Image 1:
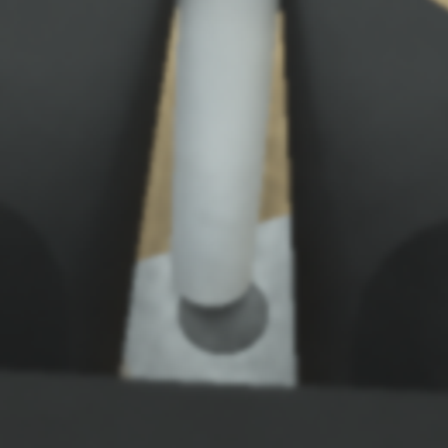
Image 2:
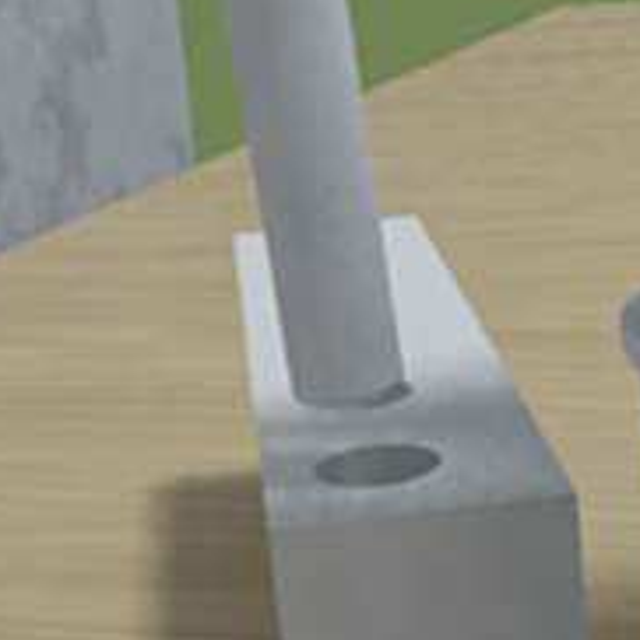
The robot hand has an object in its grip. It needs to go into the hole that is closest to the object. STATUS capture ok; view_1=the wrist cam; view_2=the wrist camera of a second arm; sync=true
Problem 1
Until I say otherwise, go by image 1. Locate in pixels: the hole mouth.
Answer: (223, 312)
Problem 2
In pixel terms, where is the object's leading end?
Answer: (211, 272)
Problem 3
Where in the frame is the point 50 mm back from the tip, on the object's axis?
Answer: (224, 59)
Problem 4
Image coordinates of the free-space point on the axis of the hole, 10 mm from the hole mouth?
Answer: (225, 281)
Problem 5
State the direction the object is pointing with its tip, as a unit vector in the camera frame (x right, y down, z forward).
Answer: [-0.05, 0.71, 0.70]
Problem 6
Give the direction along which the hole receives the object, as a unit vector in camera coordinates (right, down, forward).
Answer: [-0.05, 0.67, 0.74]
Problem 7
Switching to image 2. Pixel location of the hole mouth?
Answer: (377, 465)
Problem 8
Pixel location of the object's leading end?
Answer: (349, 391)
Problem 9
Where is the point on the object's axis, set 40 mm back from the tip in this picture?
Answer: (289, 27)
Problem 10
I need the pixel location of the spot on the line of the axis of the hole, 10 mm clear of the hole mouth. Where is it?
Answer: (368, 380)
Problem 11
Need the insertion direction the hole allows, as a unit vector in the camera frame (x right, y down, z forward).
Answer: [0.08, 0.95, 0.29]
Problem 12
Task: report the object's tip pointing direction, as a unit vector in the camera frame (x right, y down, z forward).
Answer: [0.14, 0.95, 0.26]
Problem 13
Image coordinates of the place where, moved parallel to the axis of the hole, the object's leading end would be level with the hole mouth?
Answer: (357, 471)
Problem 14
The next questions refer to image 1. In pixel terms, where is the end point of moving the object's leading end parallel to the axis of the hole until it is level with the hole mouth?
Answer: (210, 302)
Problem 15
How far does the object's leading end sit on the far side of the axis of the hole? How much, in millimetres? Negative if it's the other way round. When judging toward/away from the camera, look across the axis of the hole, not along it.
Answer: 1.6
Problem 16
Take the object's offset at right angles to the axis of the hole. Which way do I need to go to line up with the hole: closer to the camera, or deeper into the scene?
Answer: Closer to the camera.
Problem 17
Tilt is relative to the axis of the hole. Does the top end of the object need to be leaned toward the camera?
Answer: Yes
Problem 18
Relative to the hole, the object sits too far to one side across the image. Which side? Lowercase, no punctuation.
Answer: left
